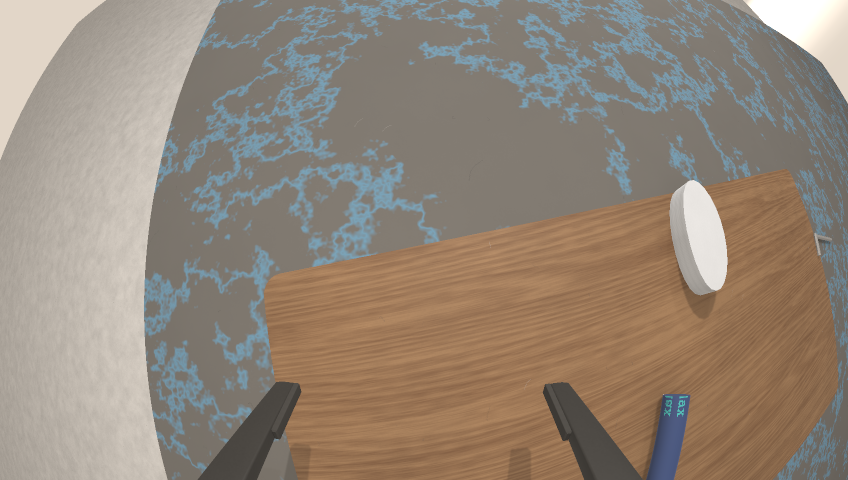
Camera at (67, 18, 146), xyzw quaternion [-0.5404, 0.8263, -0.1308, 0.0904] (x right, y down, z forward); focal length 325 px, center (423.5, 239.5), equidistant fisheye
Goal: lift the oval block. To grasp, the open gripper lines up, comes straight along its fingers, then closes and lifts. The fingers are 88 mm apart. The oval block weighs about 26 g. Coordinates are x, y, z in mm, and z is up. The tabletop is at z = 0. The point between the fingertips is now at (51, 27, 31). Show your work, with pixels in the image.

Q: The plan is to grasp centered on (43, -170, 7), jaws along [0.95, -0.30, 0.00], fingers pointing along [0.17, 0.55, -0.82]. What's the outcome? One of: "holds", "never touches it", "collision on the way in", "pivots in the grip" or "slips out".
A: Open fingertips: (691, 166) and (730, 295)
Their height above the table: 7 mm
Way in: clear.
The fingers overlap it by 5 mm from their tips.
They meet a corner or a slope.
That's too steep for friction to hold.
Answer: slips out
